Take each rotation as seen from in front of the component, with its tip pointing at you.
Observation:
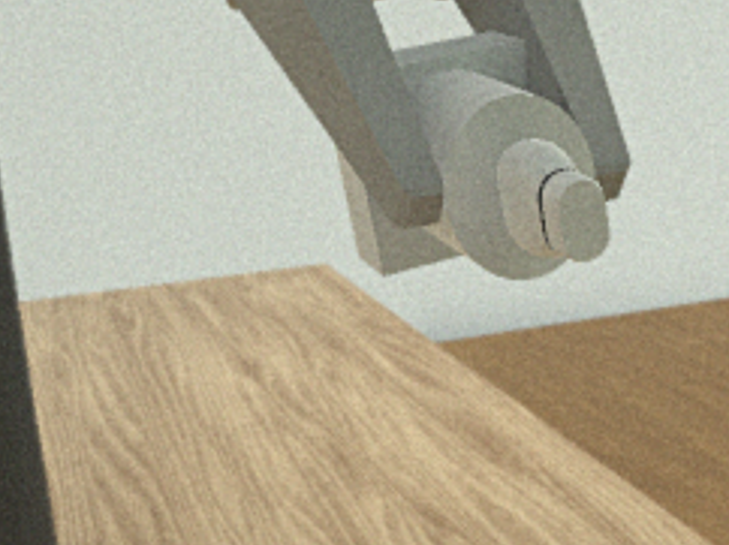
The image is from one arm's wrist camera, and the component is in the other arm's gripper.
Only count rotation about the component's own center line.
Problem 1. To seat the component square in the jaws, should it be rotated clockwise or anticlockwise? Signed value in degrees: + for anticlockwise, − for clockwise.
-7
